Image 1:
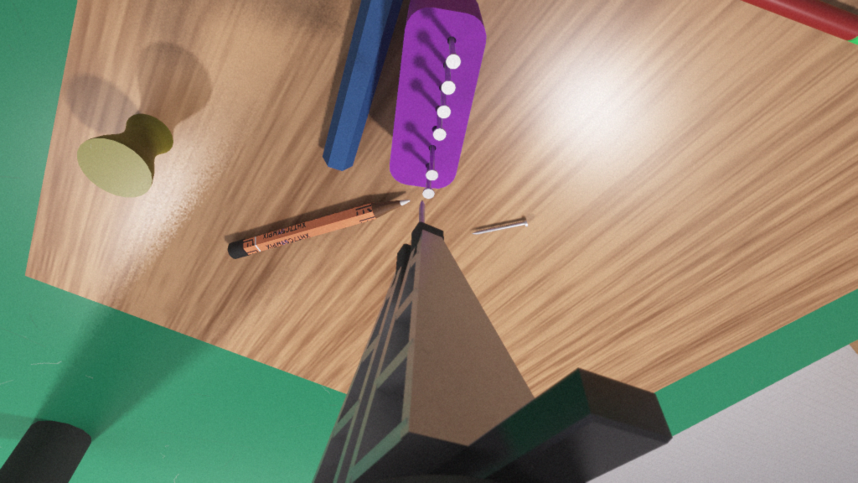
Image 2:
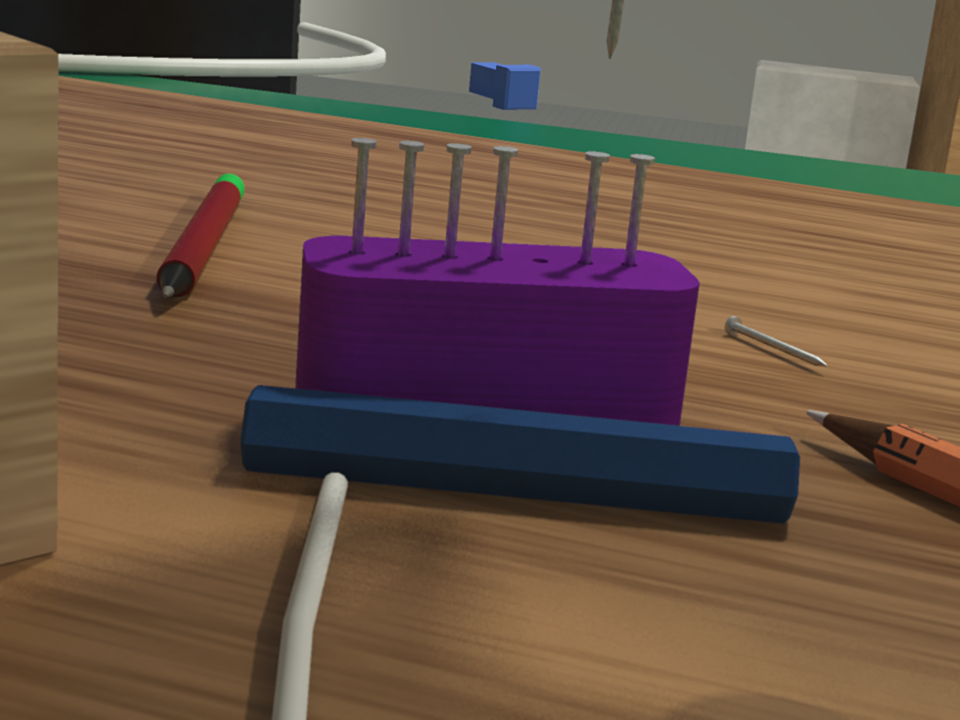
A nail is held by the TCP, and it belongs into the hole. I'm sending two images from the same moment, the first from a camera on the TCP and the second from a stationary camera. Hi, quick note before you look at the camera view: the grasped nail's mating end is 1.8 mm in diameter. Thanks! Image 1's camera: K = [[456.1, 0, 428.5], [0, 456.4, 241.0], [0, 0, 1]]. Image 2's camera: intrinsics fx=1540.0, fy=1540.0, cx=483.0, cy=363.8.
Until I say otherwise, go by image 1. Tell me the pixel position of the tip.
(422, 200)
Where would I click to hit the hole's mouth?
(435, 129)
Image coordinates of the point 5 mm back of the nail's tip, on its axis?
(422, 210)
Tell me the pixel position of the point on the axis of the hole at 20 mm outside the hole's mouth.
(435, 157)
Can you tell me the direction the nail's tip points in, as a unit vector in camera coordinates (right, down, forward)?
[0.00, -0.68, 0.73]
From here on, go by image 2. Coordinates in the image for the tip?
(609, 59)
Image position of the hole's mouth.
(540, 260)
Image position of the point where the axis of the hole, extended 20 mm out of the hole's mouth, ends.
(552, 143)
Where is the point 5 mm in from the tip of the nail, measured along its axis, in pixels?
(614, 27)
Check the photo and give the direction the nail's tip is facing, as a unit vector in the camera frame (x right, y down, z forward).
[-0.12, 0.95, 0.29]
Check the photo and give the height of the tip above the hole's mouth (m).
0.0347
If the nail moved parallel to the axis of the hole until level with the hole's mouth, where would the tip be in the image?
(585, 267)
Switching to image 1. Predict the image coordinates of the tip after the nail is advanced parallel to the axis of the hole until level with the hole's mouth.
(424, 145)
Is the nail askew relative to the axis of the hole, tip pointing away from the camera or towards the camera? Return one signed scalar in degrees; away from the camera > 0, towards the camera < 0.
-2
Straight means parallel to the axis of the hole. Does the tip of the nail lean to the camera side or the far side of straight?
It leans to the camera side, by 2°.
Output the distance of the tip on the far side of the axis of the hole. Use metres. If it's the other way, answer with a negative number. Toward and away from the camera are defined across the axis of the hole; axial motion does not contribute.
0.0067
